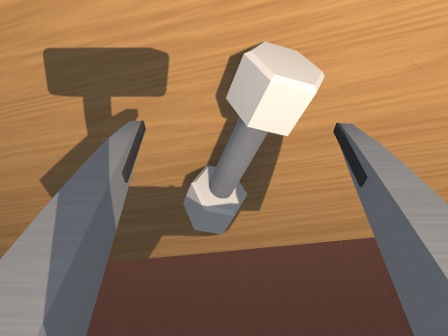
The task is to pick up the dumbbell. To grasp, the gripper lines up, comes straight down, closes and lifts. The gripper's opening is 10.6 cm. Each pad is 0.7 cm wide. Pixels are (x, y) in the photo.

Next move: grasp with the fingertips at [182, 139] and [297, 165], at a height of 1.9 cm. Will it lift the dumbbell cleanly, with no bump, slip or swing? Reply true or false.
true
